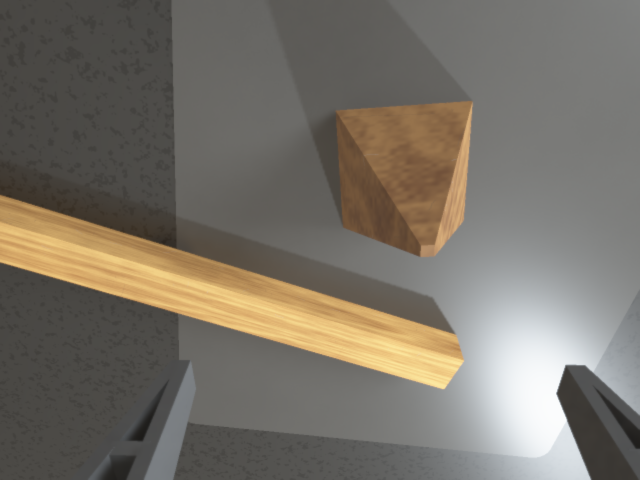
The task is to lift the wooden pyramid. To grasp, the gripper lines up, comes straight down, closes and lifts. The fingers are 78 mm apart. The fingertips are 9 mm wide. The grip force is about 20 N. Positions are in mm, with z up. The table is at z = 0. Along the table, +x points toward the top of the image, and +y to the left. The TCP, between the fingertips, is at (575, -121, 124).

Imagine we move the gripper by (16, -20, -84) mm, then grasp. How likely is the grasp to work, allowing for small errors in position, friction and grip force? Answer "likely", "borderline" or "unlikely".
unlikely
